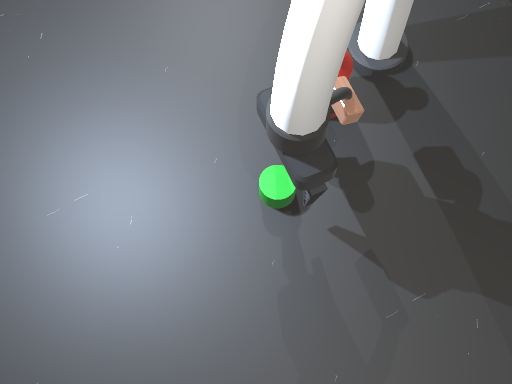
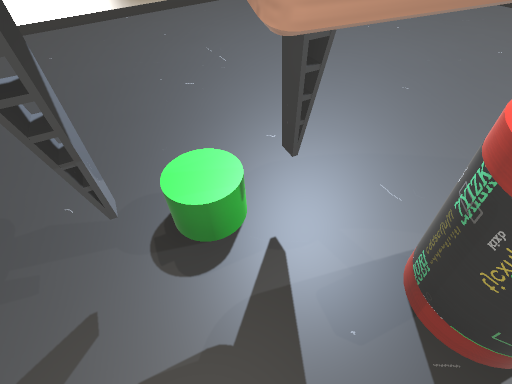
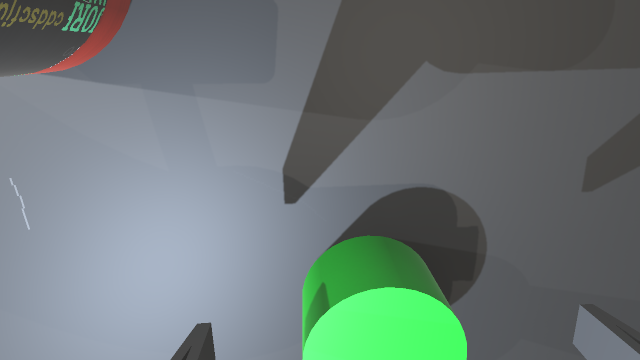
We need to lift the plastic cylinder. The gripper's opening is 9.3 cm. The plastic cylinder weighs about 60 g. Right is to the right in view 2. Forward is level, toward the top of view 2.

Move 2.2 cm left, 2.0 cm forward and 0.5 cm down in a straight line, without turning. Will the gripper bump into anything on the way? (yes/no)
no
